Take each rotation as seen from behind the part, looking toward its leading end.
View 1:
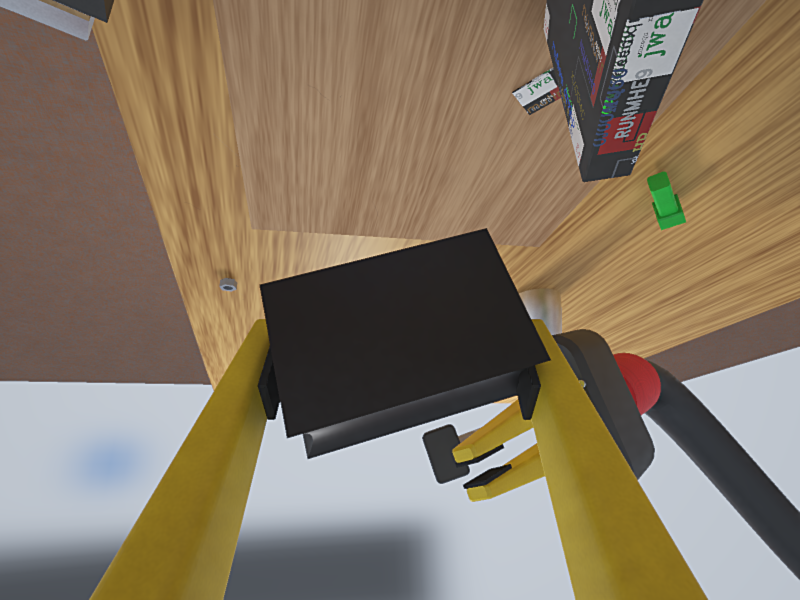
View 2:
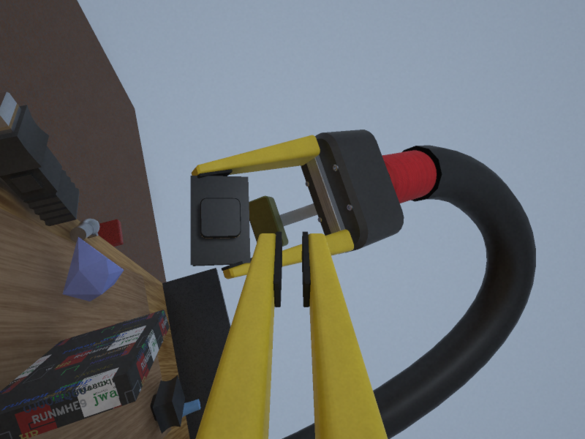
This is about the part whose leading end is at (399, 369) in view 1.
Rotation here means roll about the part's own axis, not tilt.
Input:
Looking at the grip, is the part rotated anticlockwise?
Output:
yes
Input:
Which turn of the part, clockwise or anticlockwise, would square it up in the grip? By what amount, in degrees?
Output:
17 degrees clockwise
